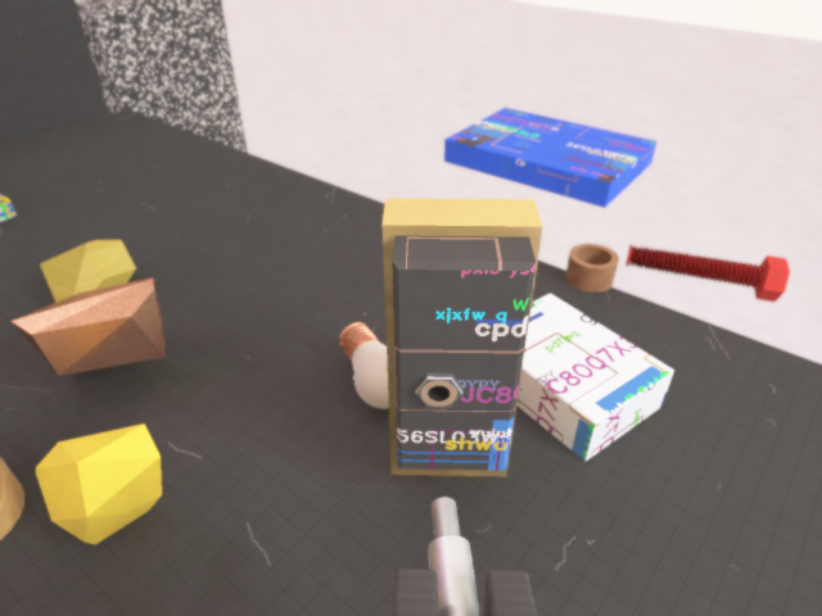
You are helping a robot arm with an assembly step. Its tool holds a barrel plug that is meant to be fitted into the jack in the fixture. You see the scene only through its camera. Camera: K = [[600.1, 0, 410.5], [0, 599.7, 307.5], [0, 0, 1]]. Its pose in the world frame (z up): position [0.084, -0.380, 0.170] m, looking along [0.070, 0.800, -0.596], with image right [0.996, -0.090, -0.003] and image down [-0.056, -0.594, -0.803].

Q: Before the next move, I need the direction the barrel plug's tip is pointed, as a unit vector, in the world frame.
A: [0.03, 1.00, 0.01]
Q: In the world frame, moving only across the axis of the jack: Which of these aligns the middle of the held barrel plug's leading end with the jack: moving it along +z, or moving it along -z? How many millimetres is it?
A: -z, 2.4 mm
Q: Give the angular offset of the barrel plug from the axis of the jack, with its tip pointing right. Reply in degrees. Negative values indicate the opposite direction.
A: -5
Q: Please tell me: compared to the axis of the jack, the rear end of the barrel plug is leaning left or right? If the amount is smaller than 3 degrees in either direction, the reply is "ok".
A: Right
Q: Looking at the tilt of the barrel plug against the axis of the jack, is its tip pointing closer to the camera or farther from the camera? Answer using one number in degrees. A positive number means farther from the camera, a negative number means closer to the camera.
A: -1
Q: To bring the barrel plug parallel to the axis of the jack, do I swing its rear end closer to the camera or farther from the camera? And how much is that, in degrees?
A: Closer, 1 degree
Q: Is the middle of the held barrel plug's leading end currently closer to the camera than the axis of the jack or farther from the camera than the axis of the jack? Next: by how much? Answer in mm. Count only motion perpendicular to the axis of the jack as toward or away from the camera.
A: Closer, 2.3 mm
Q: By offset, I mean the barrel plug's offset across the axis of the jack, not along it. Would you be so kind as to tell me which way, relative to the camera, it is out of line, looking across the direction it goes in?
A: Toward the camera
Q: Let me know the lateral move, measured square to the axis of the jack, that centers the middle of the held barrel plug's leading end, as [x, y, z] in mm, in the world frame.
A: [-0.4, 0.0, -2.4]
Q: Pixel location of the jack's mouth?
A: (439,393)
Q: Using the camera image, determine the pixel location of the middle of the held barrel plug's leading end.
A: (443,501)
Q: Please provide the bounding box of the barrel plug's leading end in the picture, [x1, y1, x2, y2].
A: [434, 496, 451, 507]
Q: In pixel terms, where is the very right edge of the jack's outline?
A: (450,393)
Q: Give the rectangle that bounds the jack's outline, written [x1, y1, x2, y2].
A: [427, 385, 450, 401]
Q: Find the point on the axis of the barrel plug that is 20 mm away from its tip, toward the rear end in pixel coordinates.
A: (453,590)
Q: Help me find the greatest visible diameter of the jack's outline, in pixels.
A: 23 px
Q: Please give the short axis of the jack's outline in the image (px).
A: 16 px
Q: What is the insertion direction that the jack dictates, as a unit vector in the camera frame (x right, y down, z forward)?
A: [0.02, -0.60, 0.80]
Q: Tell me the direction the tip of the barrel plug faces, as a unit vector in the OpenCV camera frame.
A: [-0.06, -0.60, 0.80]
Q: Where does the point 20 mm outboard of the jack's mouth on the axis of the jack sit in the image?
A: (440,451)
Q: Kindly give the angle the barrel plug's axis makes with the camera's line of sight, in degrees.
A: 55 degrees
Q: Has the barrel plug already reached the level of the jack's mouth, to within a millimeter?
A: No
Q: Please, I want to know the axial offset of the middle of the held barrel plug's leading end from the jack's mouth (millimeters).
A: 36.1 mm
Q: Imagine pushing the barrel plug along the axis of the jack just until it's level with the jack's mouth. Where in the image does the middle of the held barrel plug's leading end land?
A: (440,387)
